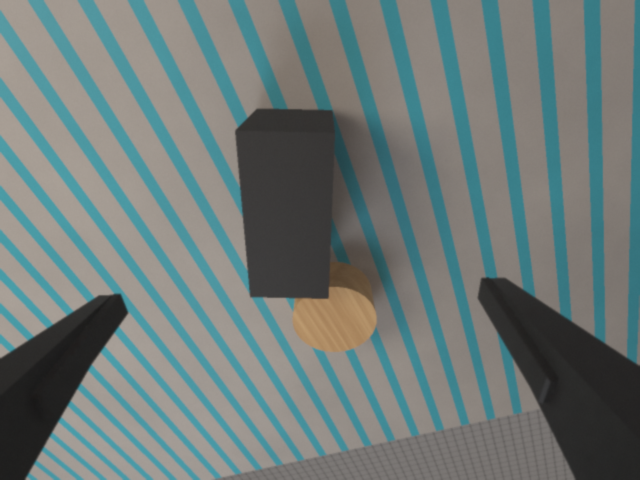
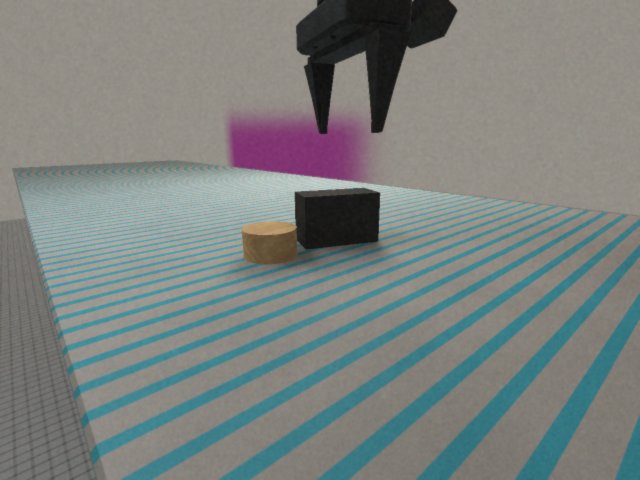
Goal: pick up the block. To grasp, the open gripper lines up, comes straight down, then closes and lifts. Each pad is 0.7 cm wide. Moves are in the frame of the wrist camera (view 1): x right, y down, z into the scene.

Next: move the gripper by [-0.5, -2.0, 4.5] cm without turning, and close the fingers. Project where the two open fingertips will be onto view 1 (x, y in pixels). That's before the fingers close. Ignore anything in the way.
[174, 231] and [414, 219]

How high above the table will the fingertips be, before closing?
4.9 cm

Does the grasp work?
No.
